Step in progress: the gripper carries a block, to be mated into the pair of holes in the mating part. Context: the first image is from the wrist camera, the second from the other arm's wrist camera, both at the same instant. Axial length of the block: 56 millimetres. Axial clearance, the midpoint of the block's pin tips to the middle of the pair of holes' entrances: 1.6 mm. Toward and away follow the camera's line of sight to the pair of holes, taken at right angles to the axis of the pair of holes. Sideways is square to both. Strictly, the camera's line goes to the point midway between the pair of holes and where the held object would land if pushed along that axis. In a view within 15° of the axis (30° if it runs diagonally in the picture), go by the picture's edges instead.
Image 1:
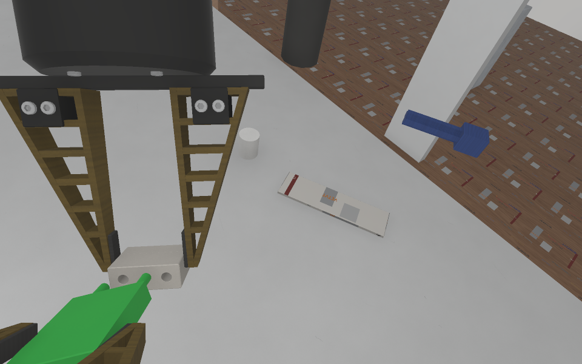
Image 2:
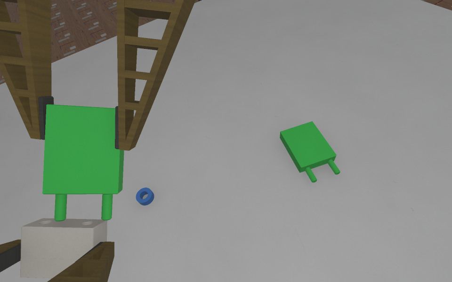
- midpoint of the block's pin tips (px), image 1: [126, 281]
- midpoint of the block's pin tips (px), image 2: [83, 219]
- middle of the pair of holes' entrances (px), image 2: [66, 222]

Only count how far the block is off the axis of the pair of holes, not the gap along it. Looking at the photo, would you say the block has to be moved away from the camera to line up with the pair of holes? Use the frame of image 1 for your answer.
No

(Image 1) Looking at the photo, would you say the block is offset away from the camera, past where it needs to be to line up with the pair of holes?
Yes
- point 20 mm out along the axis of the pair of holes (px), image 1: [129, 302]

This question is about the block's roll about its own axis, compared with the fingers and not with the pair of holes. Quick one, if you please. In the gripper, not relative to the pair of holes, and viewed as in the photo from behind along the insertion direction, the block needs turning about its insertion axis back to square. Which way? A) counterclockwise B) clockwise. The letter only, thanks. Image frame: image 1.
B
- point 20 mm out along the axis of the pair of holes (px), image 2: [67, 182]
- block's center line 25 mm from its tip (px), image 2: [85, 169]

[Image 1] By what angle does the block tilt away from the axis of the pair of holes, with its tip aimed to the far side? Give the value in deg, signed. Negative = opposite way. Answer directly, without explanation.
-1

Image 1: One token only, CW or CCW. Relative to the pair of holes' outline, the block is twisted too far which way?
CCW

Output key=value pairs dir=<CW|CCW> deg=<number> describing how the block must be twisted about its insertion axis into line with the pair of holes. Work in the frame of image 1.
dir=CW deg=12
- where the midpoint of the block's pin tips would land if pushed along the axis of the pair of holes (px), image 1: [127, 280]
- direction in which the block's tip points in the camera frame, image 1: [-0.07, -0.24, 0.97]
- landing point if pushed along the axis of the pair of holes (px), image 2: [83, 223]
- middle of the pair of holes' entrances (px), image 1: [144, 278]

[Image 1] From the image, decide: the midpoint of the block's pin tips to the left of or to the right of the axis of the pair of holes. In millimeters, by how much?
7 mm left
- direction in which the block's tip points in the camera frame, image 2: [-0.04, 1.00, -0.01]

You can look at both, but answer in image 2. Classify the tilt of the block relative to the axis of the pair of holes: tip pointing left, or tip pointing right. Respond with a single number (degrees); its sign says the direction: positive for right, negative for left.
-1
